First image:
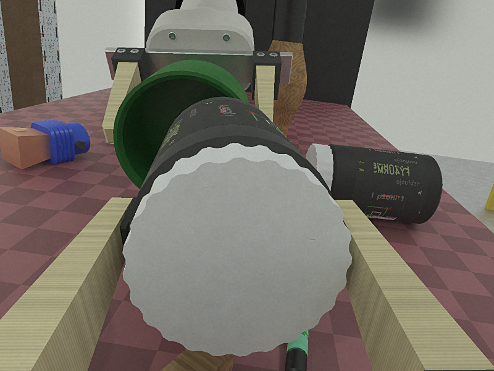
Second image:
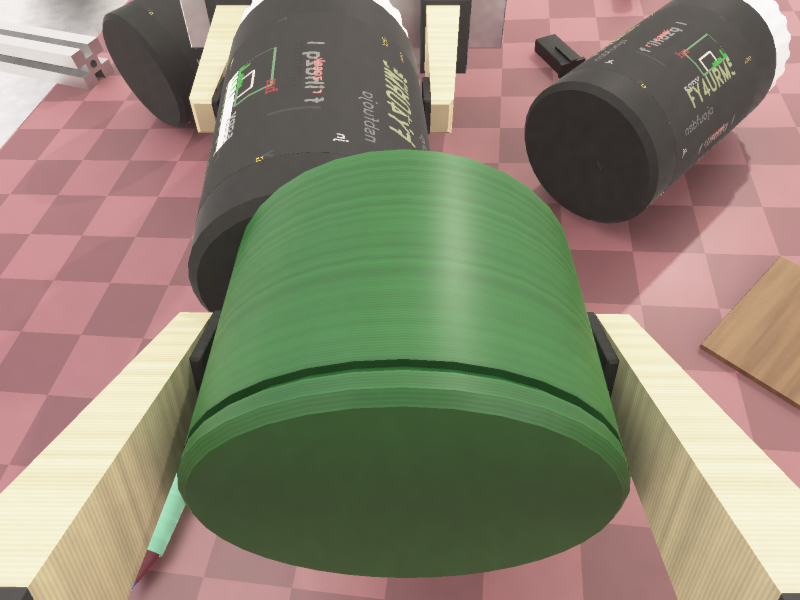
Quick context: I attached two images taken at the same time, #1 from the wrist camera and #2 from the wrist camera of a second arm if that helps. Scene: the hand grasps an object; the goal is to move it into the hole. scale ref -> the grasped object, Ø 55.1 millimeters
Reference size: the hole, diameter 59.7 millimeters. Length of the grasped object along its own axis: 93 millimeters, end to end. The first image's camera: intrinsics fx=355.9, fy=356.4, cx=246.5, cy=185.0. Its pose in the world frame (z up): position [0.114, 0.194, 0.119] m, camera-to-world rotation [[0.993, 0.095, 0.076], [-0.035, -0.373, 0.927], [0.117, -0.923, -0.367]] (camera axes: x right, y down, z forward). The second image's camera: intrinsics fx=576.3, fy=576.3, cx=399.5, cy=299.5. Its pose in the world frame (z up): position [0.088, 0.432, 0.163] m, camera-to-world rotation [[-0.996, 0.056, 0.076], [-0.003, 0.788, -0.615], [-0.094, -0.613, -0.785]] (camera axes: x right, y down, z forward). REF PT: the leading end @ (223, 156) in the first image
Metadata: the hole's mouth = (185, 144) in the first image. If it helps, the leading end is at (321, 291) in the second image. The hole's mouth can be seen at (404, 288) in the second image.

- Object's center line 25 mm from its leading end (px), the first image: (225, 172)
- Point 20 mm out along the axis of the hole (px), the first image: (179, 159)
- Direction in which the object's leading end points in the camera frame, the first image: [-0.11, -0.35, 0.93]
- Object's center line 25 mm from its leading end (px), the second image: (322, 209)
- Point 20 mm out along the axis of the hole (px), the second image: (404, 224)
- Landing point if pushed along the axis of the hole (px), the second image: (320, 302)
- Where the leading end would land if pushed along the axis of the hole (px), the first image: (223, 153)

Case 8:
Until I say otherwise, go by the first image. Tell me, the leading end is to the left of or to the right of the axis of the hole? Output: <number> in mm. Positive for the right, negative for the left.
18

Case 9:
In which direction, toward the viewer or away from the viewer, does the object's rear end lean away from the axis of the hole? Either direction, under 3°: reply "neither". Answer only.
Toward

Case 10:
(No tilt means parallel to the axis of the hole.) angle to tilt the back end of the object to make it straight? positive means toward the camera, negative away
-5°

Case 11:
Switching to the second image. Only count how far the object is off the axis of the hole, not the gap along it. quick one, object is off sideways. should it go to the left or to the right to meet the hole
to the right

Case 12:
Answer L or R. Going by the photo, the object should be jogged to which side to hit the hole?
R
